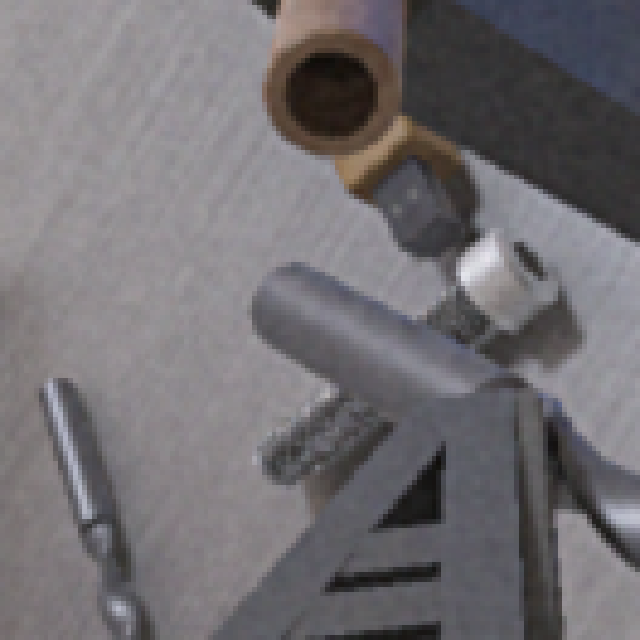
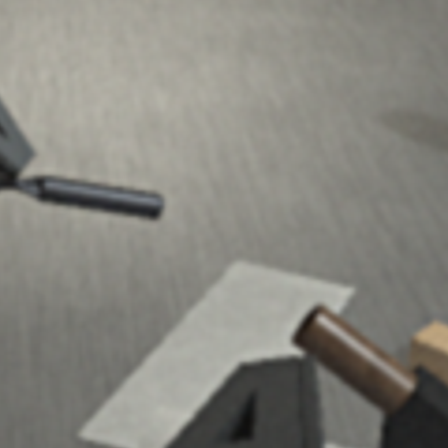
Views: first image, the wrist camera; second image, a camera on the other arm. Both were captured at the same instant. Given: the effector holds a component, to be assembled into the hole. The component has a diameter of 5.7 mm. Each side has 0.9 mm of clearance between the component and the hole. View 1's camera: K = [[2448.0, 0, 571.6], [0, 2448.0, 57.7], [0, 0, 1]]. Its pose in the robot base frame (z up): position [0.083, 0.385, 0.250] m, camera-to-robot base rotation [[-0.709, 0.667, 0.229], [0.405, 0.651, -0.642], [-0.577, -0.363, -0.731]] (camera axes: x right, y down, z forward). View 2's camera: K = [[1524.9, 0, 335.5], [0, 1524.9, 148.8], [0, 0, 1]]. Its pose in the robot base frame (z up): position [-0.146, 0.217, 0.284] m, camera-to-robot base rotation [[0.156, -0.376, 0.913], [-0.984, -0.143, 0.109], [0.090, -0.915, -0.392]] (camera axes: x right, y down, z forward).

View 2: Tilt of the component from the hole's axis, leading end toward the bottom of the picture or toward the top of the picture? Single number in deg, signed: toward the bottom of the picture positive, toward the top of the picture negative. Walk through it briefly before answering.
Leading end at (160, 207)
30 mm back along its center line: (22, 185)
If it were straight, that would be at (47, 121)
The difference has a component of 65.1 px toward the bottom of the picture
At about 4.84 px/mm, that's 65.1 / 4.84 = 13.5 mm
Its back end leans asin(13.5 / 30) = 27° that way, so its leading end points toward the top of the picture
So: -27
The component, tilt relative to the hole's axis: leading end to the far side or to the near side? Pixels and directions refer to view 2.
far side
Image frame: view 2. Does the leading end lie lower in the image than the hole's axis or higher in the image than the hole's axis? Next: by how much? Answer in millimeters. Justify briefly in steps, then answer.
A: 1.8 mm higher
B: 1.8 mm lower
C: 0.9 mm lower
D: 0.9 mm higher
Leading end at (160, 207), hole at (305, 323)
Gap along the axis ≈ 40.7 mm
Pushed straight in, it lands at (308, 319)
Its miss has a component of 4.0 px toward the top of the picture
Scale that way ≈ 4.61 px/mm
Offset = 4.0 / 4.61 = 0.9 mm
So: D
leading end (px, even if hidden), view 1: (287, 304)
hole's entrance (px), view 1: (331, 94)
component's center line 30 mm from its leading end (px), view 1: (535, 446)
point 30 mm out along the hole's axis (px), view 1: (311, 240)
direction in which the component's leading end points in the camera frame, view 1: [-0.54, -0.17, 0.83]
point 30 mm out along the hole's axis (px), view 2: (197, 240)
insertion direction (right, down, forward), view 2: [0.78, 0.61, 0.16]
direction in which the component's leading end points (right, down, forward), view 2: [0.89, 0.17, 0.42]
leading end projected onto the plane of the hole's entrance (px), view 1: (320, 94)
